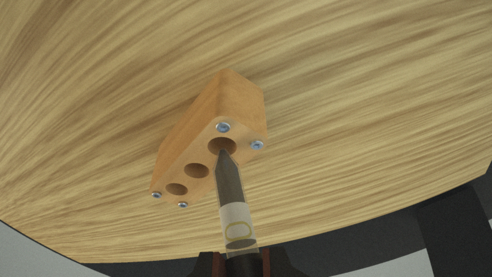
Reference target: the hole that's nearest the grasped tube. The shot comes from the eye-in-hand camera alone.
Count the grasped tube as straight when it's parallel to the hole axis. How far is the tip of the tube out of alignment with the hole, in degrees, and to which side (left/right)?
11 degrees, left
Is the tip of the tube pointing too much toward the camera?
Yes
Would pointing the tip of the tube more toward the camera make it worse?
Yes
